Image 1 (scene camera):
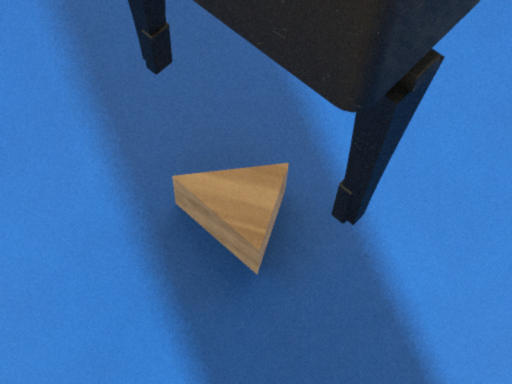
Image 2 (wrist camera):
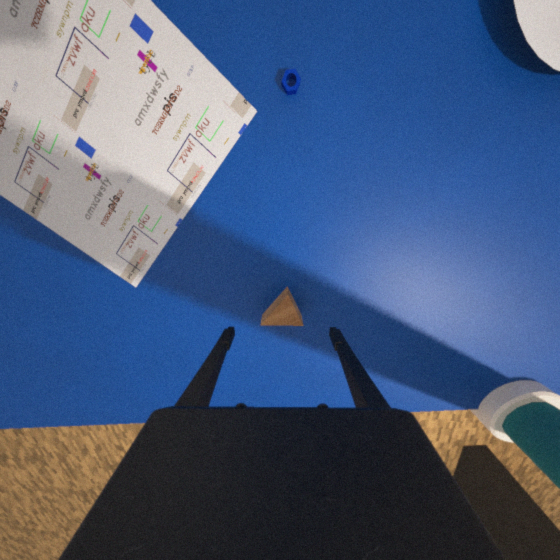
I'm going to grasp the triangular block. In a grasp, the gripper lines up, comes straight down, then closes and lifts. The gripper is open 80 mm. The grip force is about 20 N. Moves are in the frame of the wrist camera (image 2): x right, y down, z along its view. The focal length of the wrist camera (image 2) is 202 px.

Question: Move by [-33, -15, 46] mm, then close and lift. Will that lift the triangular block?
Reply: No

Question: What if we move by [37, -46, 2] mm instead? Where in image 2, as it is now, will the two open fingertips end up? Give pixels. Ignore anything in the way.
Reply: [278, 276] and [371, 276]

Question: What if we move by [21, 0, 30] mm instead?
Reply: [262, 322] and [342, 323]

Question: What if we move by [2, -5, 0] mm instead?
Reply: [237, 324] and [331, 324]

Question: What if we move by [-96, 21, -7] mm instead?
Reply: [116, 358] and [213, 358]

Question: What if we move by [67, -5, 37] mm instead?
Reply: [307, 317] and [384, 317]

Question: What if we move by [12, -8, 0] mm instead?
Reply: [249, 321] and [343, 322]
